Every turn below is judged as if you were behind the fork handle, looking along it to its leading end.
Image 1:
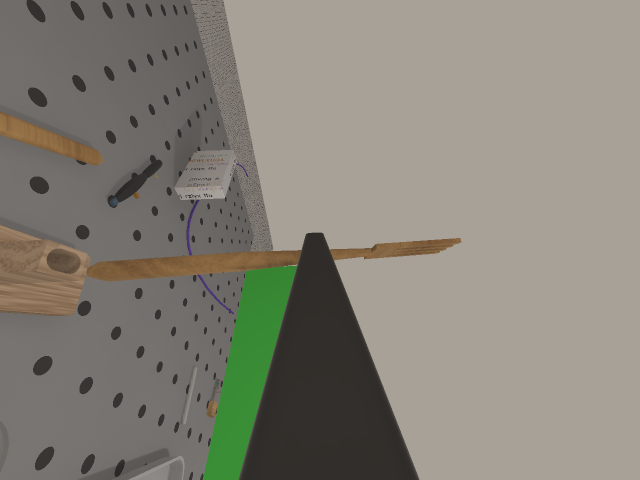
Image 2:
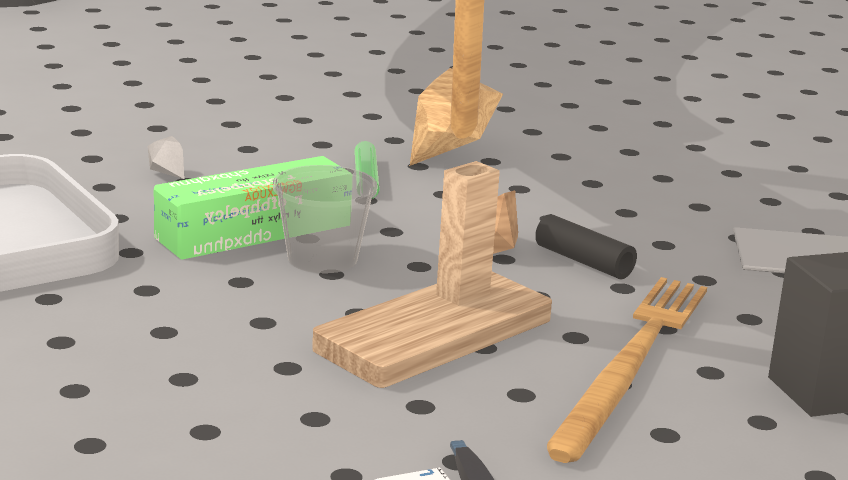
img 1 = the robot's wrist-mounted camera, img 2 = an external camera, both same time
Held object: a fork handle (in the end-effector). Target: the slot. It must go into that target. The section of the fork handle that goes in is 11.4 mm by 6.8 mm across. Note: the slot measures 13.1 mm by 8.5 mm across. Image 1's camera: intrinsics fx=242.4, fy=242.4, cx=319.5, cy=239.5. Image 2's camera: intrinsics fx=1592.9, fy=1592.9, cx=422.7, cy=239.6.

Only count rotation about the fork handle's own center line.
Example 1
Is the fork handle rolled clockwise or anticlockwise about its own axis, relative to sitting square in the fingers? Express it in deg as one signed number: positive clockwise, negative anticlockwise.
-19
